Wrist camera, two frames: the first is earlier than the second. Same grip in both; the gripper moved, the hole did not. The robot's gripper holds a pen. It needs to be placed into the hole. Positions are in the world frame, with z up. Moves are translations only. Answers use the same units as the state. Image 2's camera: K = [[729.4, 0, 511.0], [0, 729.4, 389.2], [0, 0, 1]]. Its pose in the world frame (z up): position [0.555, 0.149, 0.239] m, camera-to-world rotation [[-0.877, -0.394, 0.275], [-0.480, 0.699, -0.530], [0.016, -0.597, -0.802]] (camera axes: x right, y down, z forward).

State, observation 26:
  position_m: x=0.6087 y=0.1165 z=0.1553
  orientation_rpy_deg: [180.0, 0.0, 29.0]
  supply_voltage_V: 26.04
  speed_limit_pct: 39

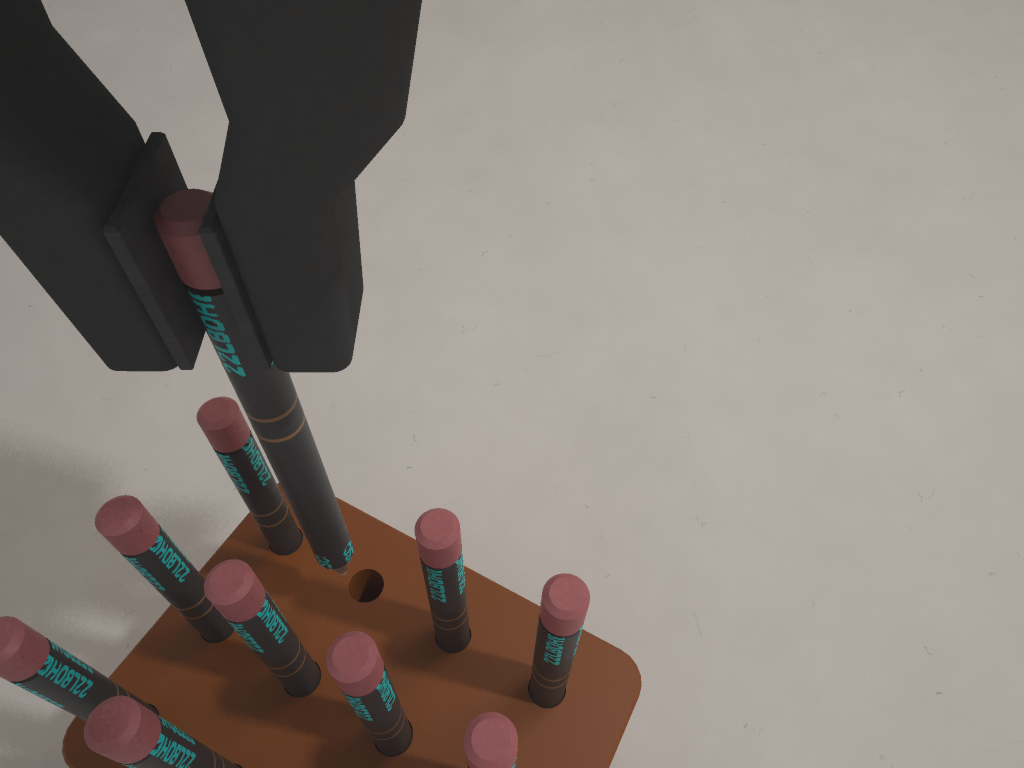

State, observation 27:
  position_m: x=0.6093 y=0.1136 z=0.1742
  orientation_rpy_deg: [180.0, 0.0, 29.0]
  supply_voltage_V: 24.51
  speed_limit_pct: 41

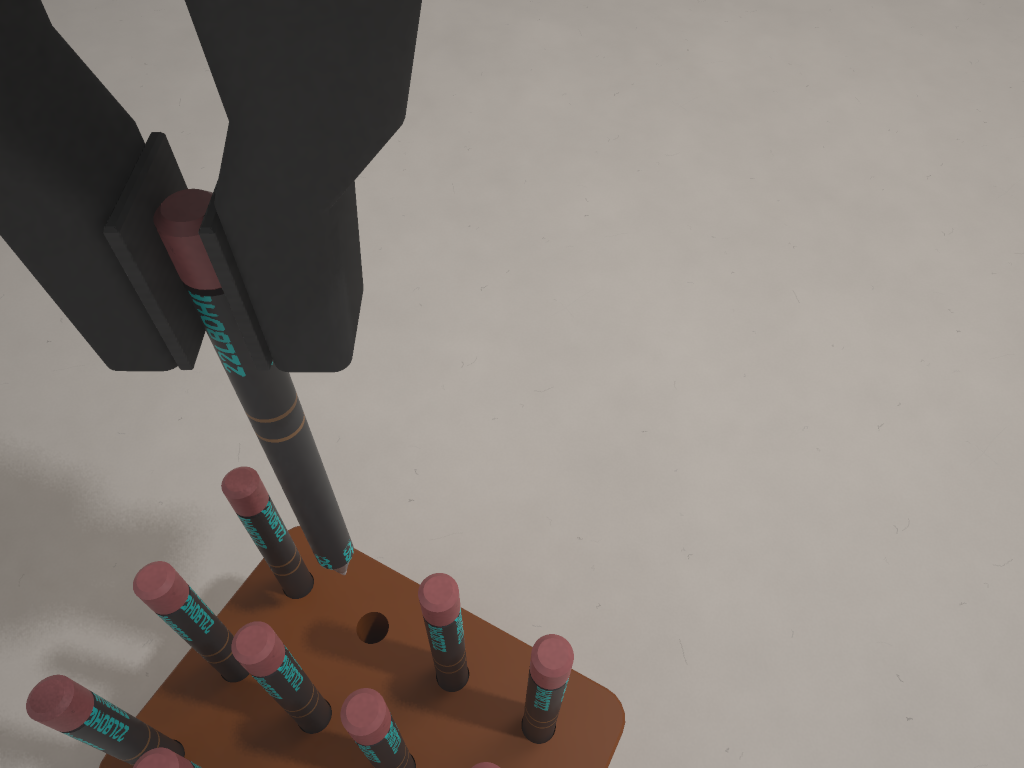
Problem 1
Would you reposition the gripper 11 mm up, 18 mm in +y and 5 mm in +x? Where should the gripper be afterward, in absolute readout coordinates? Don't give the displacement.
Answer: x=0.6143 y=0.1316 z=0.1852

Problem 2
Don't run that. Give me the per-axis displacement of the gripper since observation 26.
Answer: x=0.0006 y=-0.0029 z=0.0189

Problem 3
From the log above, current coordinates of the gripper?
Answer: x=0.6093 y=0.1136 z=0.1742

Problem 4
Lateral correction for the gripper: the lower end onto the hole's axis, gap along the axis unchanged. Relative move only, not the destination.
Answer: x=-0.0005 y=-0.0010 z=0.0000
